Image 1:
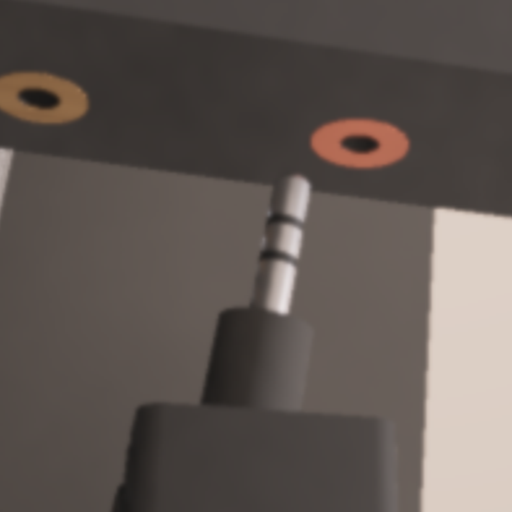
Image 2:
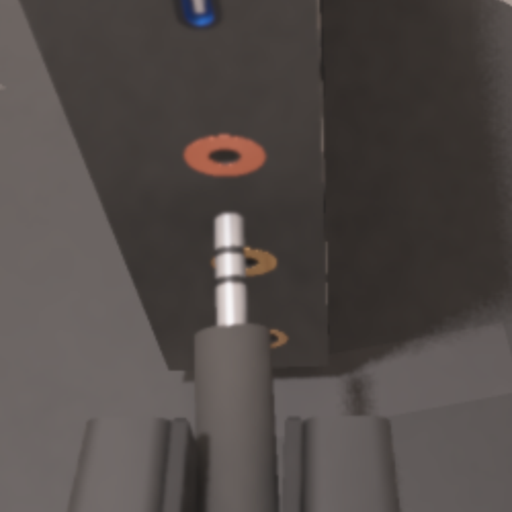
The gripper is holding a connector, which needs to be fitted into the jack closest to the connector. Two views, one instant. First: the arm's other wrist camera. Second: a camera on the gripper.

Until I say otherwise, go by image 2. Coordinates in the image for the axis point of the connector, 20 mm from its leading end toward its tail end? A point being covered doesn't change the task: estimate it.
(234, 389)
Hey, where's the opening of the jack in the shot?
(224, 156)
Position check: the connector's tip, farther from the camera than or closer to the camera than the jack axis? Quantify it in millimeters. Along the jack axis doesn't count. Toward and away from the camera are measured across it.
6.3 mm farther
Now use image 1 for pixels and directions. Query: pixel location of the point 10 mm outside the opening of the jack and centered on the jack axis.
(355, 240)
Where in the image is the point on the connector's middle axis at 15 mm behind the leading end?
(263, 336)
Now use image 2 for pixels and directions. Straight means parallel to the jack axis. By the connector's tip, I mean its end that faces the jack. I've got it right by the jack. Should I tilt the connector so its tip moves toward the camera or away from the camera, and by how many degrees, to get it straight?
Tip away from the camera, 5°
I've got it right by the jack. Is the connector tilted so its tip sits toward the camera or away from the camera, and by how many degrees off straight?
Tip toward the camera, 5°
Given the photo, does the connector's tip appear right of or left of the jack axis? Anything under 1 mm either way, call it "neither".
neither
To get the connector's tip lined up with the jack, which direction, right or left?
left
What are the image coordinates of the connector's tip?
(228, 216)
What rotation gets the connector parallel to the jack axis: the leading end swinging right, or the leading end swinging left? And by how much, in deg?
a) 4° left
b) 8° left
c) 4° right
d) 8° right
c
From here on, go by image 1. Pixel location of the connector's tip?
(293, 179)
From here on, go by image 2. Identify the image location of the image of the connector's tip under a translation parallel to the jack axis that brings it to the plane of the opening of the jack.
(230, 181)
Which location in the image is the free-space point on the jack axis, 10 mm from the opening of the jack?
(221, 235)
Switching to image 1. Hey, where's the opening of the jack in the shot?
(359, 143)
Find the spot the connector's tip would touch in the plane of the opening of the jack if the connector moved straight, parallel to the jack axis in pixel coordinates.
(296, 135)
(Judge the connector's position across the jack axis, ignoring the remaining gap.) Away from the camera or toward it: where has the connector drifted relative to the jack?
Toward it
